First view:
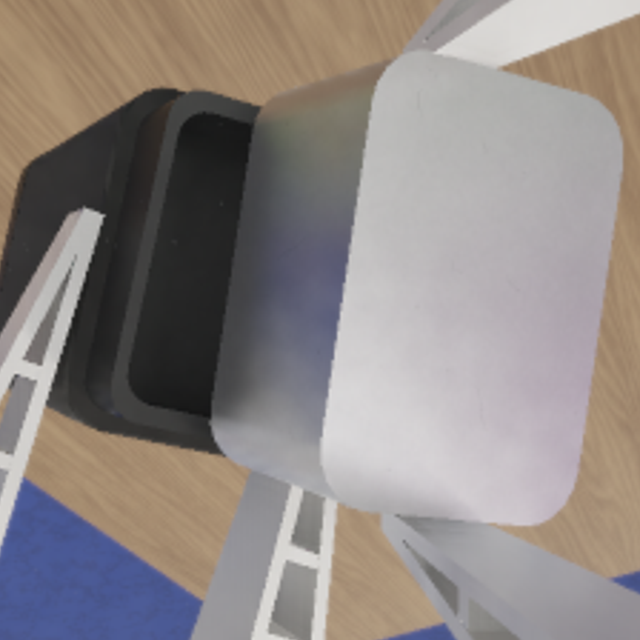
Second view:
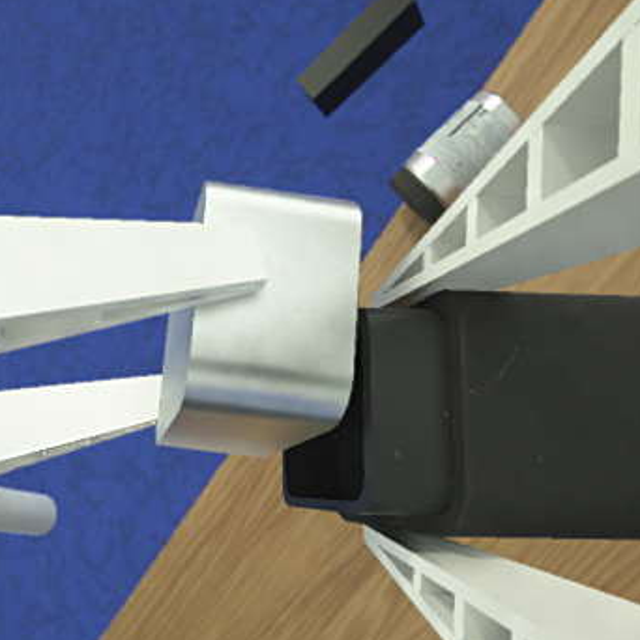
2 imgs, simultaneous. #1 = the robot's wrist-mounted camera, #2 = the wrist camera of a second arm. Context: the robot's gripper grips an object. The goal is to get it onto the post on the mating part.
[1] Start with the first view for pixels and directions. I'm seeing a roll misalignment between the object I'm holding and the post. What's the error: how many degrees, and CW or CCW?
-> 4.1° CCW
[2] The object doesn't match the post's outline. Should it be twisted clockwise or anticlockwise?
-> clockwise
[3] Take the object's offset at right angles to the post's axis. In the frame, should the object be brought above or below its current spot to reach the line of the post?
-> Above
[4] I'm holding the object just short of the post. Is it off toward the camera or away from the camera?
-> It's off away from the camera.
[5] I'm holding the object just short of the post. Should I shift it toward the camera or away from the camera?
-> I should shift it toward the camera.
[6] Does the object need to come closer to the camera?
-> Yes.
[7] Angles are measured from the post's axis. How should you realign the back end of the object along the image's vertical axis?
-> Tilt it up
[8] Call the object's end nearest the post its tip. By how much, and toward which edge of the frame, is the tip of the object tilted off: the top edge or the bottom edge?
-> 2.0° toward the top edge
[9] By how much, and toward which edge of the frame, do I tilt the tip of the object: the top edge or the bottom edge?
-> 2.0° toward the bottom edge
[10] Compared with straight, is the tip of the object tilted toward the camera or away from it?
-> The tip is tilted 5.3° toward the camera.
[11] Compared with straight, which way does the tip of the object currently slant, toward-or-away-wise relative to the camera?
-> Toward the camera
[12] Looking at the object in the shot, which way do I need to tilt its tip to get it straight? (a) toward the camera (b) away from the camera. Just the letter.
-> b
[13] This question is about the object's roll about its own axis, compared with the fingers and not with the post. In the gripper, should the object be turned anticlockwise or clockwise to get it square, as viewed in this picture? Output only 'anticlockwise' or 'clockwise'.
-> anticlockwise
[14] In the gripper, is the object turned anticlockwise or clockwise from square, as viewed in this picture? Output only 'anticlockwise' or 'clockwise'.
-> clockwise
